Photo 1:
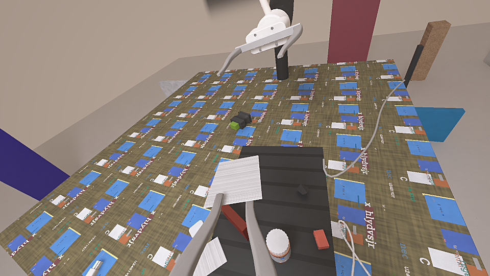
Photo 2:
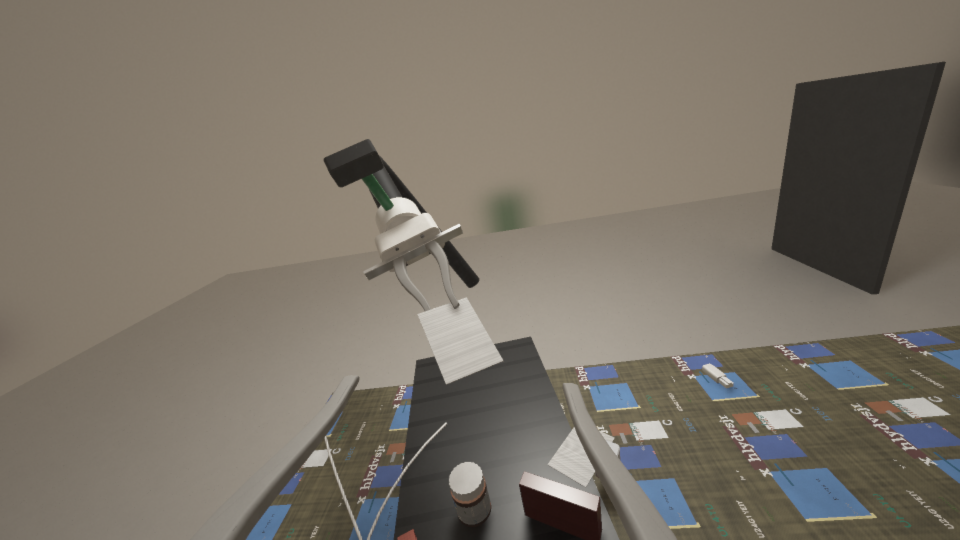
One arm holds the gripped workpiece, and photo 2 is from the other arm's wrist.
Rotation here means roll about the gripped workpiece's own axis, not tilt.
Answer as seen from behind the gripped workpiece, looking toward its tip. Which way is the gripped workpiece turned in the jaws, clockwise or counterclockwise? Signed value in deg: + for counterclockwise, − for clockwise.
13
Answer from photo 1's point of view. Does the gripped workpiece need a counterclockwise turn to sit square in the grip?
No
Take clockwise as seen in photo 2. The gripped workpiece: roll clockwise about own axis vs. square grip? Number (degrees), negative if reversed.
13
